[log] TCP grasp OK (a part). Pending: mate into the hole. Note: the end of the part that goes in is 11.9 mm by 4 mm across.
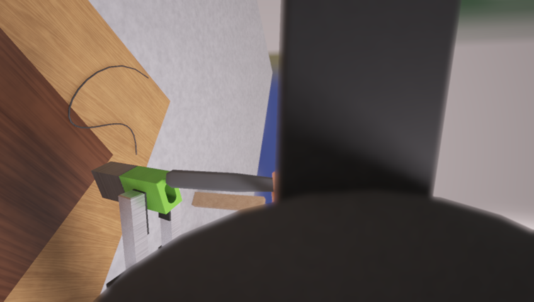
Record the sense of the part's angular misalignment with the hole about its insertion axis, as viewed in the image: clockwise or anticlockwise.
clockwise
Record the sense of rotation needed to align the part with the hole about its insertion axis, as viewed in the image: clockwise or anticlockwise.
anticlockwise
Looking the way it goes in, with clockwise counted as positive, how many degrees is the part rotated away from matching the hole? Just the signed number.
+28
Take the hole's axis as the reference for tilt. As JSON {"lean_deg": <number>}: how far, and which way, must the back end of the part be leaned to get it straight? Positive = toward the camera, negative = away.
{"lean_deg": 14}
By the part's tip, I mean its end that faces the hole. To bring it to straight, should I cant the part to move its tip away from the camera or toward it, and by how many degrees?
Tip away from the camera, 14°
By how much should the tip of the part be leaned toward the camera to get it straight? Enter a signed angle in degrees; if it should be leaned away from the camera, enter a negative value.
-14°
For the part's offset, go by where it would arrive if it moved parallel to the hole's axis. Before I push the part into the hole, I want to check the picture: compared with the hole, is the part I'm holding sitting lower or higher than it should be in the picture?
higher
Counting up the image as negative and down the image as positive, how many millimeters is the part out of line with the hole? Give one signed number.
-9 mm
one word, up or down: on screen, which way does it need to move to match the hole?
down
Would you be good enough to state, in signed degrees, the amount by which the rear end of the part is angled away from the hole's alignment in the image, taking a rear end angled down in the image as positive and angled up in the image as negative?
-7°
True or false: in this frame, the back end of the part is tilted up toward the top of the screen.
True
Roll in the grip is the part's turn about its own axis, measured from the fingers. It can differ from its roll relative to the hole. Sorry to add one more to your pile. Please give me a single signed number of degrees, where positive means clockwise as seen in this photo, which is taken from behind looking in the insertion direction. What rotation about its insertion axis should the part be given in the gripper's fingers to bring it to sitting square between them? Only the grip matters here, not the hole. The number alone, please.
-13
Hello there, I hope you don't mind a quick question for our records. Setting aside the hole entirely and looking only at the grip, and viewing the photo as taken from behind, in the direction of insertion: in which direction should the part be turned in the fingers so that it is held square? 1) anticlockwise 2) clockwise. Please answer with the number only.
1
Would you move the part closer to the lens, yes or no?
No
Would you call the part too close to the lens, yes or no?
Yes
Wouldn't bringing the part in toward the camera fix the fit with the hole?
No
